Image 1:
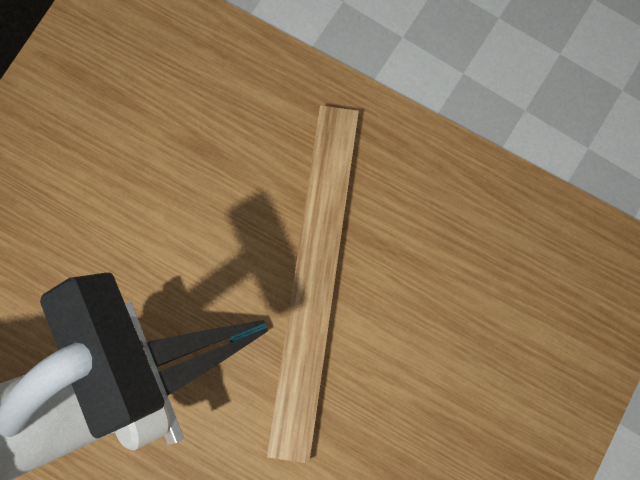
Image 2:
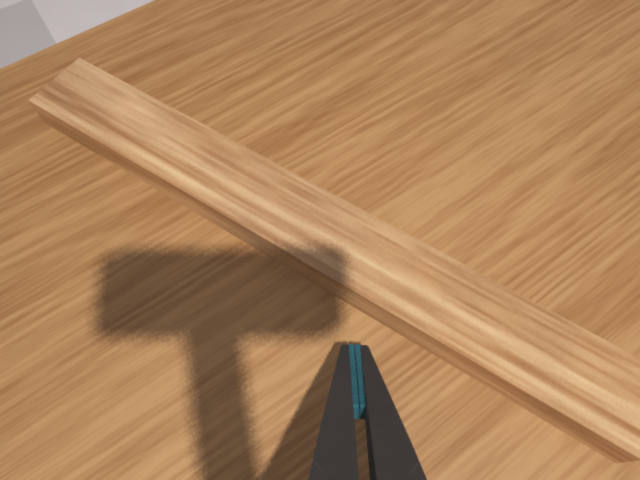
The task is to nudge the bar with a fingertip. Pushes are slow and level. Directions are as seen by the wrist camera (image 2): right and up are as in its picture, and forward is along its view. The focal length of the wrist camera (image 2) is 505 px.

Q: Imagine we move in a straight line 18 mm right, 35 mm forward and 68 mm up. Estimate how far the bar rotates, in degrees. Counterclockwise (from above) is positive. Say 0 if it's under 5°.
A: 27

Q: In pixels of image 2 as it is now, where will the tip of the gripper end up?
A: (394, 159)

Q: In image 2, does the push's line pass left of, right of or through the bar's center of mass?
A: Right of it
